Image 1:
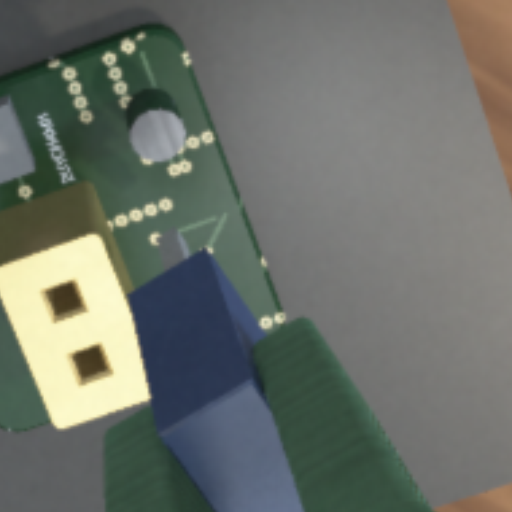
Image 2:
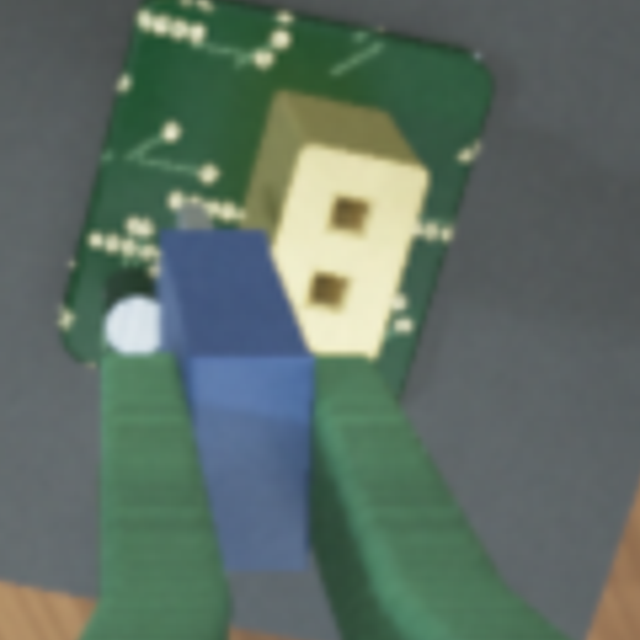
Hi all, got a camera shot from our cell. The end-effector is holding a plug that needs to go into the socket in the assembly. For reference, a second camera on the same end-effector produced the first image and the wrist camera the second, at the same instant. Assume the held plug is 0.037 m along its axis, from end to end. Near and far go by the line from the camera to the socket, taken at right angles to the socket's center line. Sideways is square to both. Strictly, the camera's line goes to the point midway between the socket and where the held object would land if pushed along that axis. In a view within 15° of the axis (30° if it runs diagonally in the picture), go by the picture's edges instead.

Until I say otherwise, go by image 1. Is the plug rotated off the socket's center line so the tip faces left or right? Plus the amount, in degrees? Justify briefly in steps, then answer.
Tip at x=190, y=269
30 mm back along its center line: x=242, y=432
If it were straight, that would be at x=232, y=424
The difference has a component of 8.9 px right
At about 11.59 px/mm, that's 8.9 / 11.59 = 0.8 mm
Its rear end leans asin(0.8 / 30) = 2° that way, so its tip points left
Answer: 2° left
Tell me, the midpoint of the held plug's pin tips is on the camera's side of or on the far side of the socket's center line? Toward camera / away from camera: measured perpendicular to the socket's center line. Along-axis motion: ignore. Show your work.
Image 1: tip at x=190, y=269, socket at x=77, y=333
Image 2: tip at x=190, y=253, socket at x=339, y=254
Let g be the gap along the axis, d the offset away from image 1's camera, and s the offset to the right in image 1
s ≈ 13.2 mm
In image 1 it looks -5.5 mm out along the axis: 0.47 g + 0.88 d - 0.07 s = -5.5
In image 2 it looks -5.5 mm out along the axis: 0.48 g - 0.58 d - 0.66 s = -5.5
Solving: g = 0.2 mm, d = -5.3 mm
Answer: Camera's side
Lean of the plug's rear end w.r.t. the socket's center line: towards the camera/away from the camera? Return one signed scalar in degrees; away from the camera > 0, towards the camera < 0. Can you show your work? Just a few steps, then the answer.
Tip at x=190, y=269
30 mm back along its center line: x=242, y=432
If it were straight, that would be at x=232, y=424
The difference has a component of 9.3 px away from the camera
At about 10.4 px/mm, that's 9.3 / 10.4 = 0.9 mm
Its rear end leans asin(0.9 / 30) = 2° that way, so its tip points towards the camera
Answer: 2
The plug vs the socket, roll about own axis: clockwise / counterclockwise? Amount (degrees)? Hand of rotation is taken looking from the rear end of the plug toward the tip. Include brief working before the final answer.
Across its tip, its midline runs from x=181, y=275 to x=200, y=263
Matched to the socket, that would run from x=180, y=273 to x=201, y=265
So it's rolled about 12° counterclockwise
Answer: 12° counterclockwise
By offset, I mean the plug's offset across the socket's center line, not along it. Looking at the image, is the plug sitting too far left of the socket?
No
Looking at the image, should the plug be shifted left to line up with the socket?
Yes
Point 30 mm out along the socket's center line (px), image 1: x=92, y=500
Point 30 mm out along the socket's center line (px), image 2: x=422, y=429
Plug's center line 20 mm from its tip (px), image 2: x=218, y=354
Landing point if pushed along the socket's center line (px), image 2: x=190, y=252
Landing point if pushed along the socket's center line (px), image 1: x=190, y=267
